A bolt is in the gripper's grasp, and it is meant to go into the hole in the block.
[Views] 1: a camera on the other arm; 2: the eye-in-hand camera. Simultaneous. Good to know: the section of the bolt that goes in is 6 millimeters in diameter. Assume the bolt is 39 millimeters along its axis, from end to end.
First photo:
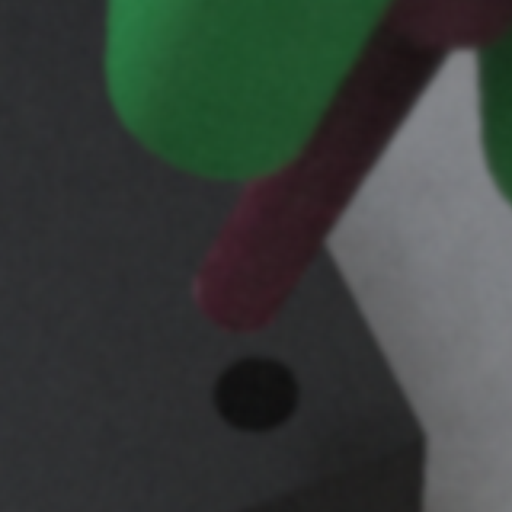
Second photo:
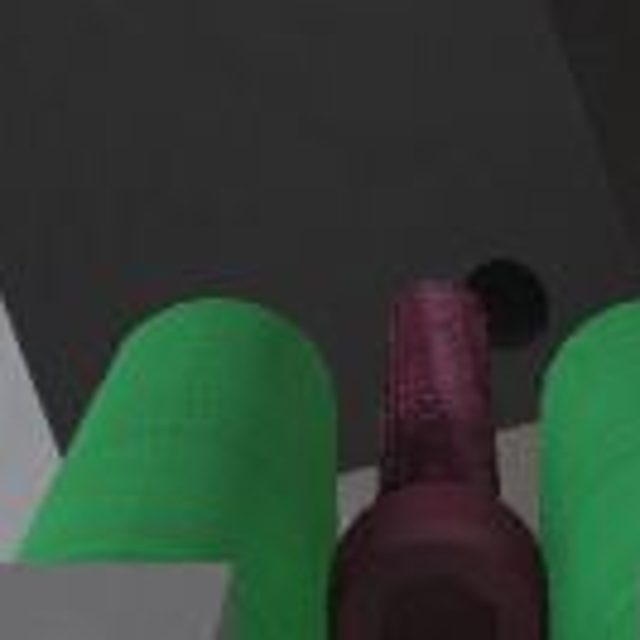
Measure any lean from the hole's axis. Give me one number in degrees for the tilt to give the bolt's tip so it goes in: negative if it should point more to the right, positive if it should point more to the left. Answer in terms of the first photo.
-20°
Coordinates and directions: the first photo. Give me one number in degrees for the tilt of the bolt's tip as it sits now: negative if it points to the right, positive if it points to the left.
+20°
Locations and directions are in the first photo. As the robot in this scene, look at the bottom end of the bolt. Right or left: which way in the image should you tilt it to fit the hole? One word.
right
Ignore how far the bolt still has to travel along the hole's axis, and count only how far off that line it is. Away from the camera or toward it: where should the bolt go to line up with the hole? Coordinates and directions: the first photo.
Toward it
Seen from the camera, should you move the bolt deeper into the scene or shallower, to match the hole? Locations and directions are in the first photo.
Shallower
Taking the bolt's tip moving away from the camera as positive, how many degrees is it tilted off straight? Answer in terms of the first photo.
6°
